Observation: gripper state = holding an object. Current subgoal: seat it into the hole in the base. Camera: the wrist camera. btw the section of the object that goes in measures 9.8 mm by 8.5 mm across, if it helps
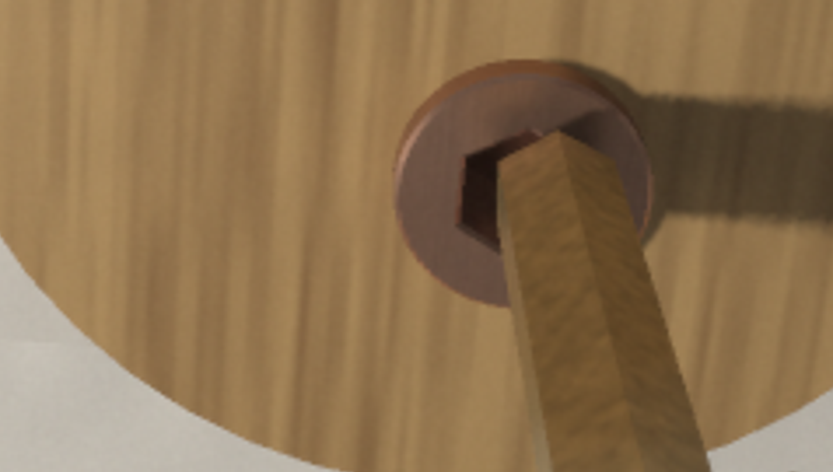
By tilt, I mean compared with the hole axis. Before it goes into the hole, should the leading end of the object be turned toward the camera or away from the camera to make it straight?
away
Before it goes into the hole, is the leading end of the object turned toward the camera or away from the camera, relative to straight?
toward
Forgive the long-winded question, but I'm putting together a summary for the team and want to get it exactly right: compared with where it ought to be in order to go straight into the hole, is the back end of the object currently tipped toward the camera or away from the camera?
Away
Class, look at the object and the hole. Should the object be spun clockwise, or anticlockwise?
clockwise
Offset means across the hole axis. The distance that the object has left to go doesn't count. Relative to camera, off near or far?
Near
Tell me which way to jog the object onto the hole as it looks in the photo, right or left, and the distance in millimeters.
Left, 2.4 millimeters
